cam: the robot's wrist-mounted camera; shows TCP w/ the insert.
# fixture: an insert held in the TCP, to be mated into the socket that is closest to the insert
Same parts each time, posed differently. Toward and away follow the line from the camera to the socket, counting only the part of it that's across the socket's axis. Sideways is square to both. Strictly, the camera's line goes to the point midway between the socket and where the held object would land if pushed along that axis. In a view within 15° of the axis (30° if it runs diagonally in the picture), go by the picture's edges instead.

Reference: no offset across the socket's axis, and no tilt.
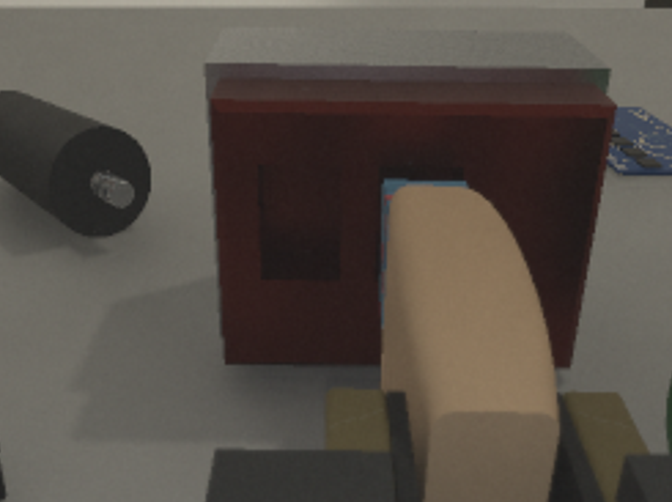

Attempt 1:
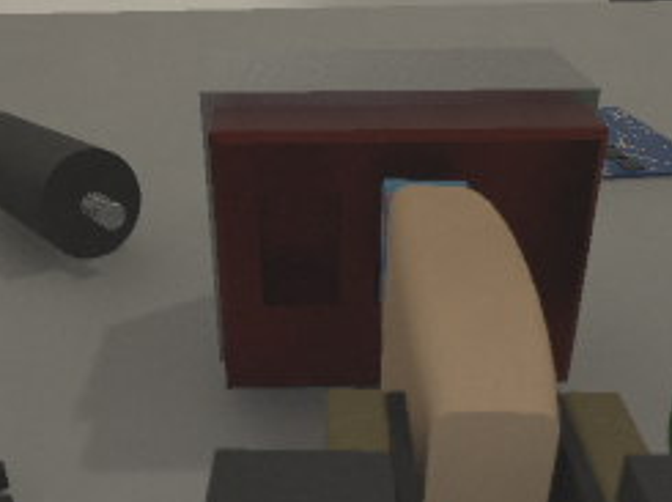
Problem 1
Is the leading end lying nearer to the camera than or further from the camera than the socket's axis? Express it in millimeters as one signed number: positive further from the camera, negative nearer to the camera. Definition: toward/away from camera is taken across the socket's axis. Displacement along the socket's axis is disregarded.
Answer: -5
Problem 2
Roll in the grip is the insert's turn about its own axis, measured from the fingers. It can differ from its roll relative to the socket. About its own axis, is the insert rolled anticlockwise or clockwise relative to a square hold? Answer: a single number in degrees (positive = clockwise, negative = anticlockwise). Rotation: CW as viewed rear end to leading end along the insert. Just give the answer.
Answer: 0
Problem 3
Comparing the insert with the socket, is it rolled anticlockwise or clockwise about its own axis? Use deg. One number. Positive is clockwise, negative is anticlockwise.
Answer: 1
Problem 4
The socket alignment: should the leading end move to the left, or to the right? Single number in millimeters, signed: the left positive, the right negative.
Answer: 1
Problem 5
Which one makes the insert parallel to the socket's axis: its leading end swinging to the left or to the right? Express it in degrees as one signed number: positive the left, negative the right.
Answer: 2
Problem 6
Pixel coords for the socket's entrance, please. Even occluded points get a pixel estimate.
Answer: (416, 249)
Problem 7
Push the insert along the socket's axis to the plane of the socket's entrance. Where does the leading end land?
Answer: (416, 226)

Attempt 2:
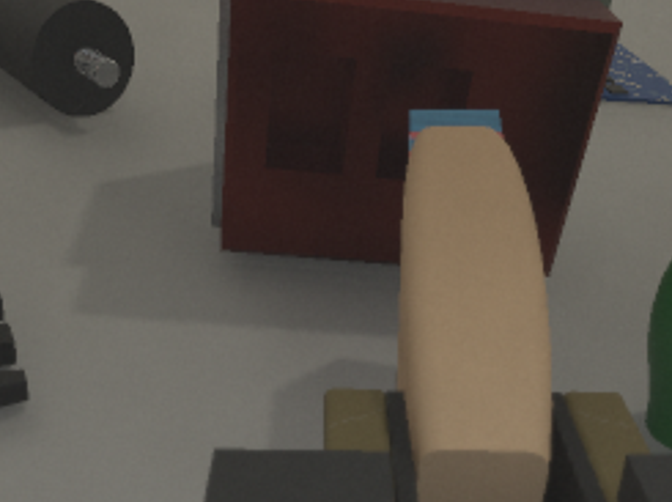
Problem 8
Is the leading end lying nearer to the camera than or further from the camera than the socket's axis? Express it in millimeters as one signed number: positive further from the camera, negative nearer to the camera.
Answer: 0
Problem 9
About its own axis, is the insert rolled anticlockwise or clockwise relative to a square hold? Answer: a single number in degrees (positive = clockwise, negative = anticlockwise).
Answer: -2
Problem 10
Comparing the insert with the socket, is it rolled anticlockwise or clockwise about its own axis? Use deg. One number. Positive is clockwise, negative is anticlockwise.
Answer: -8
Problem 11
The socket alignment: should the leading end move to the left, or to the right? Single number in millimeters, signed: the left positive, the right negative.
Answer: 2
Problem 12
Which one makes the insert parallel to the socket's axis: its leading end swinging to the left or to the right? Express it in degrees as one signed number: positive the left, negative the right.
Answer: 8
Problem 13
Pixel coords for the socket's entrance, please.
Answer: (422, 126)
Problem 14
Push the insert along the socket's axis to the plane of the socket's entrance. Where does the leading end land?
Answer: (432, 120)
